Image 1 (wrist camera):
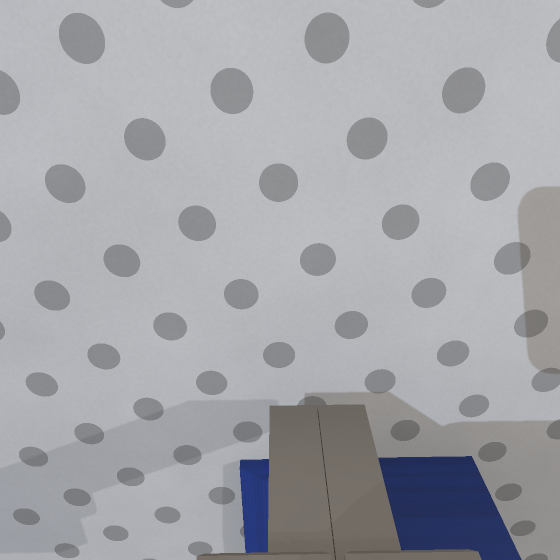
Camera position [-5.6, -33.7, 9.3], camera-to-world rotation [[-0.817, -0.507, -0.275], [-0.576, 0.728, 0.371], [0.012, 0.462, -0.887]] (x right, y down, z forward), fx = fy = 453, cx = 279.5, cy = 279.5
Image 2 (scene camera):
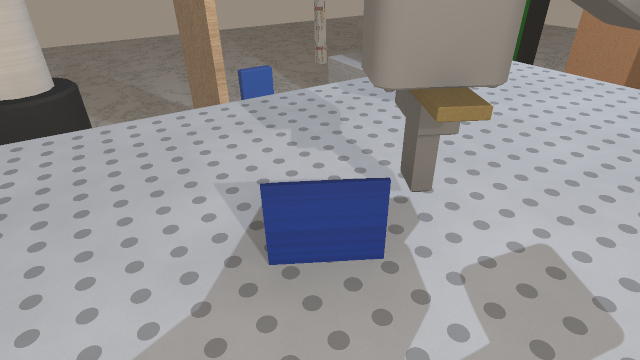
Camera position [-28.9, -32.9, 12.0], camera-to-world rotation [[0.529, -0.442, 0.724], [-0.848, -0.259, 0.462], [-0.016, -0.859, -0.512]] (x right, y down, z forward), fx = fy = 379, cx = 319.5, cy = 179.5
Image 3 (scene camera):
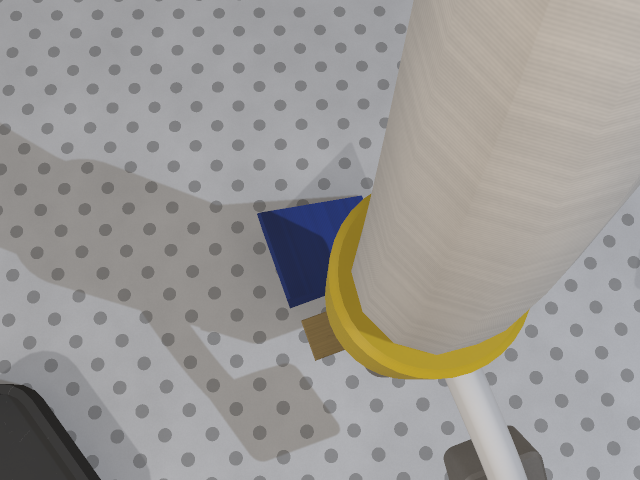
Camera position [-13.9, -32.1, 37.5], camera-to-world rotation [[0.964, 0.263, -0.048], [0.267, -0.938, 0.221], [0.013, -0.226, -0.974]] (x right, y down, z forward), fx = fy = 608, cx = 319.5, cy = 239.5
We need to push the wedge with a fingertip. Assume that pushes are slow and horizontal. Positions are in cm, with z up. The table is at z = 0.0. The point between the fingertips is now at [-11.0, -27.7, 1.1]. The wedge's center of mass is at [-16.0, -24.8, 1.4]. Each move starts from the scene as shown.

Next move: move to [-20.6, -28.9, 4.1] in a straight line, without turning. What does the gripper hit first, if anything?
The wedge

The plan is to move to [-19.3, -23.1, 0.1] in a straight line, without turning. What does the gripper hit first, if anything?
The wedge

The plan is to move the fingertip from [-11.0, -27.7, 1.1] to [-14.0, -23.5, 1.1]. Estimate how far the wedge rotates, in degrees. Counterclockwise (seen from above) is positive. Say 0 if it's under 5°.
29

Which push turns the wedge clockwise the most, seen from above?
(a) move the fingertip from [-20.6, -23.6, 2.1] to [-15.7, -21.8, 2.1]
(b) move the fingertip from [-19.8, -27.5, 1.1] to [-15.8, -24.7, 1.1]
(a)

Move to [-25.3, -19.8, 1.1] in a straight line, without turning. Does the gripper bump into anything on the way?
Yes

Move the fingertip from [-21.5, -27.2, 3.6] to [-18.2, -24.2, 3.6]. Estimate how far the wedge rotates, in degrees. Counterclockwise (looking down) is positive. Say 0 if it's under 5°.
-20

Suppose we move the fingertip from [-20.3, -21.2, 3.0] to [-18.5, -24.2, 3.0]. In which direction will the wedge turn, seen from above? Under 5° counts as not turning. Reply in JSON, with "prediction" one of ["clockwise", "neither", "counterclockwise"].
{"prediction": "counterclockwise"}

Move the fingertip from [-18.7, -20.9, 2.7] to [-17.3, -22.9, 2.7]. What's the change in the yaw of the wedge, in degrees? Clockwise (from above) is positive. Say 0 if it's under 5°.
0

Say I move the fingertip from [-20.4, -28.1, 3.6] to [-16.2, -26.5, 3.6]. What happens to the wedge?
It slides, and turns counterclockwise by about 15° (seen from above).

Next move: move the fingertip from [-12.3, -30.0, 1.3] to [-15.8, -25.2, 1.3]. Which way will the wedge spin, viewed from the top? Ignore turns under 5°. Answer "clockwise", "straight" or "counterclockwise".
straight

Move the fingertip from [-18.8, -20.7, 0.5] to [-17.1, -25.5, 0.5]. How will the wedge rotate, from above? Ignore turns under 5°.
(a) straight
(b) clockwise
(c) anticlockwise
c

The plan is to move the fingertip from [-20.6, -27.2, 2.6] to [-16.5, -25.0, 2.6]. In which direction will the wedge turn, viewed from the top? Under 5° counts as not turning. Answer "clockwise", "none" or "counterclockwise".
none

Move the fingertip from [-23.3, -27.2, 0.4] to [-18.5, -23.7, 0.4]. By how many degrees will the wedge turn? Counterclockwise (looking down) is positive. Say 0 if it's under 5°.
-32

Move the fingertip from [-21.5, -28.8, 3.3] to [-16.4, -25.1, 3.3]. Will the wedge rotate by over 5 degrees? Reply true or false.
false

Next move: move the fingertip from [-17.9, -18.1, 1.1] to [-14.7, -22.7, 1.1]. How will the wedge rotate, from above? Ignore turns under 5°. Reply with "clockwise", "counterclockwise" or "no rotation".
clockwise

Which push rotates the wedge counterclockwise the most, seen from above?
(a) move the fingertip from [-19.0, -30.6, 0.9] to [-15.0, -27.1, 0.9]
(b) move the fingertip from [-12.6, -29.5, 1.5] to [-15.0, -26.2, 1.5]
(a)
